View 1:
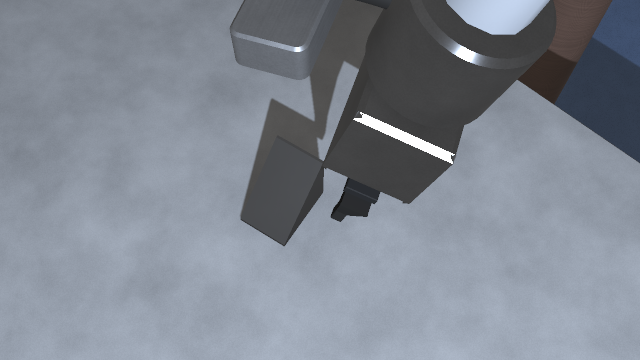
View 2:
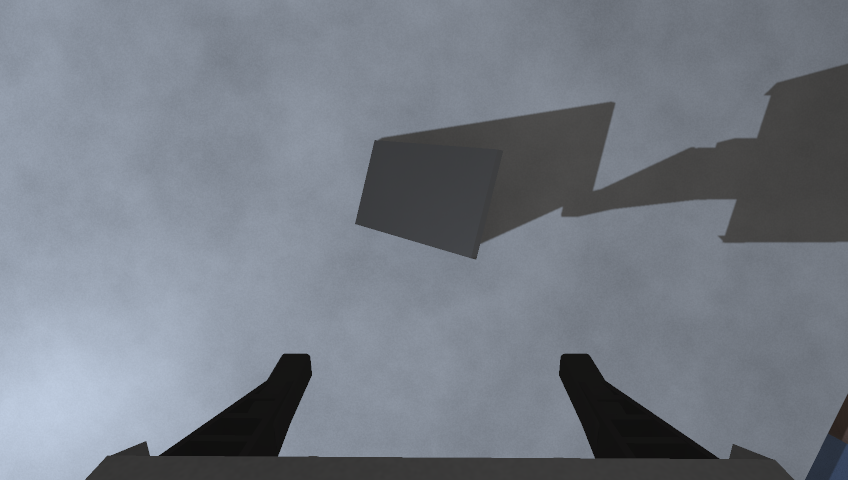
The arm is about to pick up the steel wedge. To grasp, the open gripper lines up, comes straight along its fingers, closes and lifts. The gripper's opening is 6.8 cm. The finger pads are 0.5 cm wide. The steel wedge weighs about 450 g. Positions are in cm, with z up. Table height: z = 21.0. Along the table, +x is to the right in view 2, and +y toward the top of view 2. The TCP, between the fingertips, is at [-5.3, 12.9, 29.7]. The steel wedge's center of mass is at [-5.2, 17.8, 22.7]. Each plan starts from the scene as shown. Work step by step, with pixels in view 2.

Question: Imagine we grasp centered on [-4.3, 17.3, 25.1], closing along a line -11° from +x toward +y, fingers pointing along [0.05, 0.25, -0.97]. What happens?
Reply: Open fingertips: [375, 189] and [552, 225]
Their height above the table: 4.1 cm
Way in: clear.
The fingers overlap it by 0.9 cm from their tips.
Width at the pads: 1.1 cm
Once gripped, the pads press on it about 25° from head-on.
Weight: about 450 g
Center of mass: [437, 198]
That's more twist than the pads can resist.
Answer: It swings in the fingers, since they grip too far from its center of mass.

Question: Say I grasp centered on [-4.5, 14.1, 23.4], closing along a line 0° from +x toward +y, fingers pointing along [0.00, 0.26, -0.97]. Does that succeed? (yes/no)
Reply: Open fingertips: [372, 286] and [536, 286]
Their height above the table: 2.4 cm
Way in: clear.
Between the pads: nothing. They close 1.2 cm to the side of it.
Answer: no
